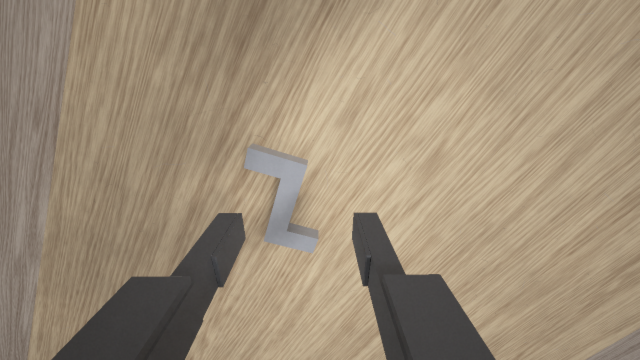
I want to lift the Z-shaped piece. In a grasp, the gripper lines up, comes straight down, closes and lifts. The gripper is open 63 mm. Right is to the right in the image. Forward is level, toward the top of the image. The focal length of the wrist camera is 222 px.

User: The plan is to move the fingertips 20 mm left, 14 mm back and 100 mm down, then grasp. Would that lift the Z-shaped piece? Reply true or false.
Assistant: true
